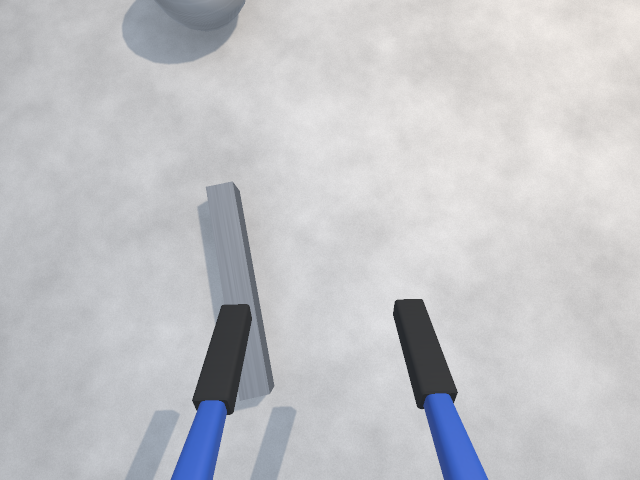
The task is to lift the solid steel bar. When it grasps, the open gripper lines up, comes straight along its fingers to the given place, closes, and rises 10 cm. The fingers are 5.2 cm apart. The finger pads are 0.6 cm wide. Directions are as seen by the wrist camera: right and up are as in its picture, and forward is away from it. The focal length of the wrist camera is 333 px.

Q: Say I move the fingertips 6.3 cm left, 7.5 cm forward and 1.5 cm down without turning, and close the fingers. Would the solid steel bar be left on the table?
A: Yes

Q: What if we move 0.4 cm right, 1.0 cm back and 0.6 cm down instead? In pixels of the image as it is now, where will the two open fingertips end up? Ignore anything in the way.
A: (257, 335) and (412, 331)

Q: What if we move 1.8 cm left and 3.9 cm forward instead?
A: (229, 294) and (337, 290)

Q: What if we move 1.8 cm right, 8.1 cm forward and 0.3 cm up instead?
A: (308, 277) and (394, 274)

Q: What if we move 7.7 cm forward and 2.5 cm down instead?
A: (277, 325) and (364, 323)
